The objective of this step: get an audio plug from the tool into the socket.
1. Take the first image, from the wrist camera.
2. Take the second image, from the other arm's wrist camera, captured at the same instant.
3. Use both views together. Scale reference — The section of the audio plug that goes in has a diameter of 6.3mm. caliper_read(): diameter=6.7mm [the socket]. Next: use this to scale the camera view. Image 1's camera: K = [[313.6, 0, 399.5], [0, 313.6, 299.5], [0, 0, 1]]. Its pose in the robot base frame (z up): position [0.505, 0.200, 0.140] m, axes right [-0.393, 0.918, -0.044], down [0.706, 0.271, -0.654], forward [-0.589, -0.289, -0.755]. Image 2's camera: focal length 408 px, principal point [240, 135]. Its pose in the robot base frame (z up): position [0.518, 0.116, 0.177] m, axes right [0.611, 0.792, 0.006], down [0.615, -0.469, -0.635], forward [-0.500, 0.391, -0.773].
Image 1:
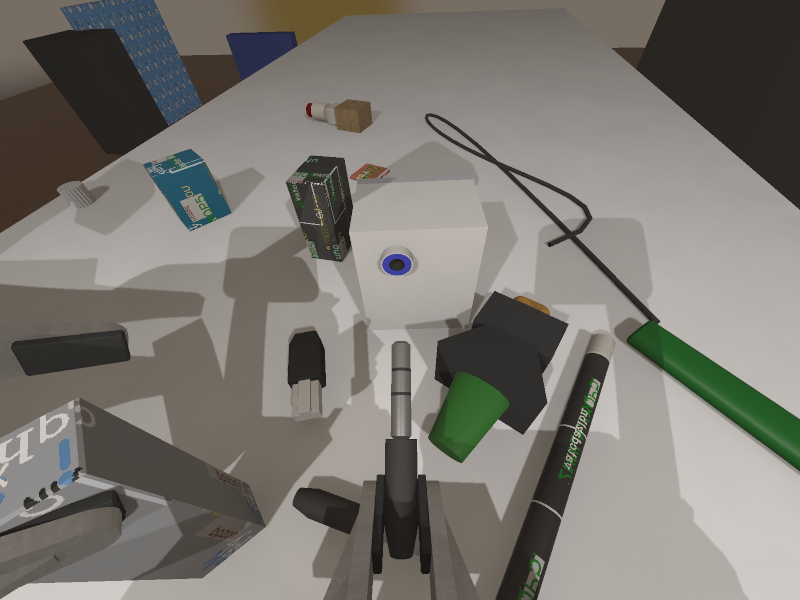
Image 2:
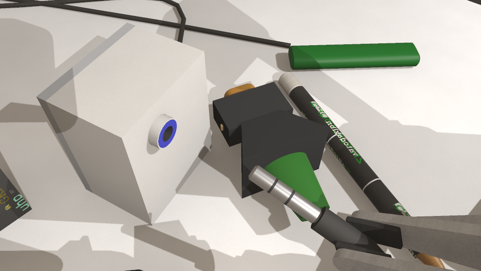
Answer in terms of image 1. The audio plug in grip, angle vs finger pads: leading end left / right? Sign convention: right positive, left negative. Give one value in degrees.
0
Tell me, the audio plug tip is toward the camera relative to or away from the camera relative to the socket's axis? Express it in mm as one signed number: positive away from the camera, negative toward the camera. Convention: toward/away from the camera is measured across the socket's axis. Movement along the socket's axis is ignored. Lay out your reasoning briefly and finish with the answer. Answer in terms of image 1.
Image 1: leading end at [401, 342], socket at [396, 265]
Image 2: leading end at [251, 170], socket at [167, 133]
Let g be the gap along the axis, d the offset away from image 1's camera, and s the offset to the right in image 1
s ≈ 1.5 mm
In image 1 it looks 26.1 mm out along the axis: 0.68 g + 0.73 d - 0.01 s = 26.1
In image 2 it looks 33.9 mm out along the axis: 0.89 g + 0.37 d + 0.26 s = 33.9
Solving: g = 37.2 mm, d = 1.1 mm
=> 1.1
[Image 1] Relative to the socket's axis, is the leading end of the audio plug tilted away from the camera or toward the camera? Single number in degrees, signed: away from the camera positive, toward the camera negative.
-18
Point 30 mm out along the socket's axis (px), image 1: [396, 323]
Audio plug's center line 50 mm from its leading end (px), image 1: [401, 517]
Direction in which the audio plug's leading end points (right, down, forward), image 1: [0.00, -0.92, 0.38]
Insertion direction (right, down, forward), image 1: [0.00, -0.76, 0.66]
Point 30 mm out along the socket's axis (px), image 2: [233, 163]
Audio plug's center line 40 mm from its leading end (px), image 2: [340, 233]
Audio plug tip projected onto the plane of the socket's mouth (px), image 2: [170, 133]
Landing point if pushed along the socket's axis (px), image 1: [400, 267]
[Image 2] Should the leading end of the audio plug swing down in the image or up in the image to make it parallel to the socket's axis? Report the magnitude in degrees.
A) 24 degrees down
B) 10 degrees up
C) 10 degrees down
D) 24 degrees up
C
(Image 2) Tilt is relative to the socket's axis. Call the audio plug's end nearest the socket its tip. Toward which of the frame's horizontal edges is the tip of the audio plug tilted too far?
Toward the top edge
